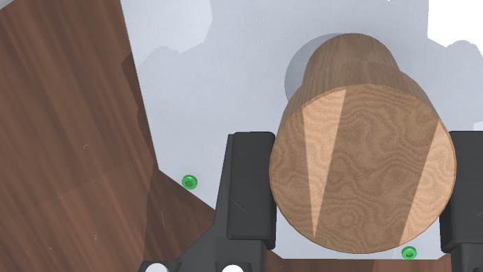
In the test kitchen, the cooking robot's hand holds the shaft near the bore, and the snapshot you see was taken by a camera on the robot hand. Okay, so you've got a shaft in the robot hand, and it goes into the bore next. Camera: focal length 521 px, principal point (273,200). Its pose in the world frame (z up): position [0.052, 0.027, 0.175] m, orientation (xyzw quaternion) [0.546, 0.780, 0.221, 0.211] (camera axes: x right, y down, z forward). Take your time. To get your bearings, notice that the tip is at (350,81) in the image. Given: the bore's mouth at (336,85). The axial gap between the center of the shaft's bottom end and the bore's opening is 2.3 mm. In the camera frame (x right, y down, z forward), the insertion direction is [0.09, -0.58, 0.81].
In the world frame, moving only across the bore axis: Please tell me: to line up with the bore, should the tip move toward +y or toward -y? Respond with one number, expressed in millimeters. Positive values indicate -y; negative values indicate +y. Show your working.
Move to the right ≈ -4.5 mm, along [-0.43, 0.90, 0.00]
Move further from the camera ≈ 1.6 mm, along [0.90, 0.43, 0.00]
y: -4.5 × 0.9 + 1.6 × 0.43 = -3.4 mm
=> 3.4

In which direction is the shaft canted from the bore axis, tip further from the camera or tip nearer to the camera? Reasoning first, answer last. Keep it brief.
Tip at (350,81)
50 mm back along its center line: (356,135)
If it were straight, that would be at (357,164)
The difference has a component of 27.7 px nearer to the camera
At about 3.76 px/mm, that's 27.7 / 3.76 = 7.4 mm
Its back end leans asin(7.4 / 50) = 9° that way, so its tip points further from the camera
=> further

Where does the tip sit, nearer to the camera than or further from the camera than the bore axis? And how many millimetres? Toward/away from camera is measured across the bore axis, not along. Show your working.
Tip at (350,81), bore at (336,85)
Gap along the axis ≈ 2.3 mm
Pushed straight in, it lands at (350,79)
Its miss has a component of 4.8 px nearer to the camera
Scale that way ≈ 2.97 px/mm
Offset = 4.8 / 2.97 = 1.6 mm
=> nearer, 1.6 mm

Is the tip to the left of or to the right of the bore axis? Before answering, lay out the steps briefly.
Tip at (350,81), bore at (336,85)
Gap along the axis ≈ 2.3 mm
Pushed straight in, it lands at (350,79)
Its miss has a component of 14.3 px to the right
Scale that way ≈ 3.17 px/mm
Offset = 14.3 / 3.17 = 4.5 mm
=> right

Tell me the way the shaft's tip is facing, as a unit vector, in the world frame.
[0.13, 0.06, -0.99]

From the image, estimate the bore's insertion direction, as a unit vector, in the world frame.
[0.00, 0.00, -1.00]

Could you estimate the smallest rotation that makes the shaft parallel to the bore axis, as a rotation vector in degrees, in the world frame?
[-4, 8, 0]
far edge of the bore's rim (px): (339,131)
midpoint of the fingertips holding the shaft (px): (357,141)
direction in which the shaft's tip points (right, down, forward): [0.10, -0.45, 0.89]
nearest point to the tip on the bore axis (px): (336,88)
